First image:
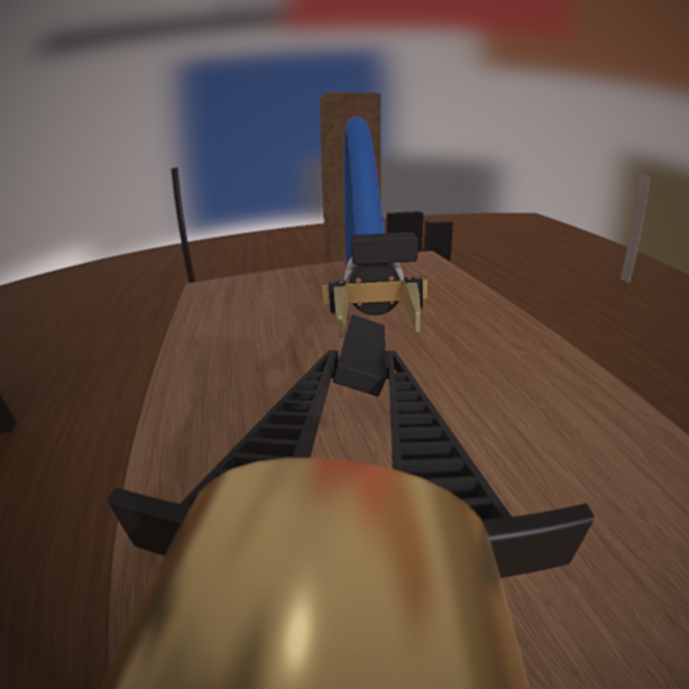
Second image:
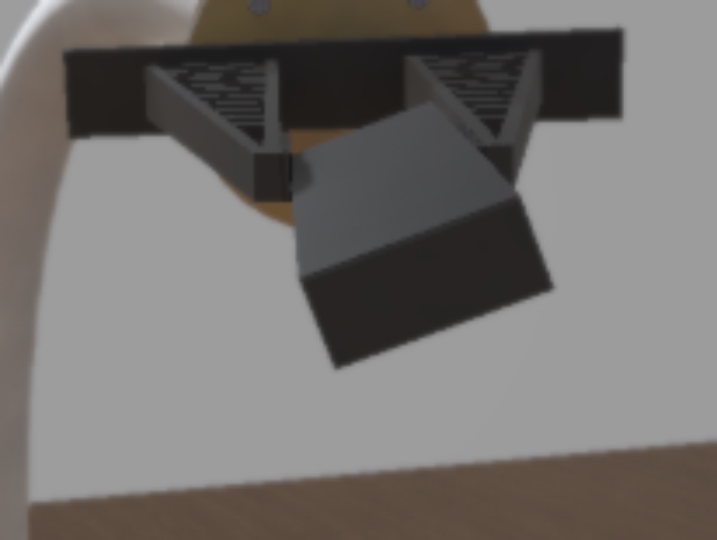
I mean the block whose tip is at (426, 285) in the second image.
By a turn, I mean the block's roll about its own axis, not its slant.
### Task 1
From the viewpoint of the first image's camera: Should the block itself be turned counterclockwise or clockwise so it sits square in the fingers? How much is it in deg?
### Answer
Counterclockwise, 20 degrees
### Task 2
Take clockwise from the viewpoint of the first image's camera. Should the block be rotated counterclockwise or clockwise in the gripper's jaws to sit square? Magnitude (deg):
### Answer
Counterclockwise, 20 degrees
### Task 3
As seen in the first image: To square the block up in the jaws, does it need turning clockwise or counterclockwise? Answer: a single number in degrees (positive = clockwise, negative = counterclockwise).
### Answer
-20
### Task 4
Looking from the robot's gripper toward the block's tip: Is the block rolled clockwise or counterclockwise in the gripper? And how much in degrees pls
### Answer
Clockwise, 20 degrees
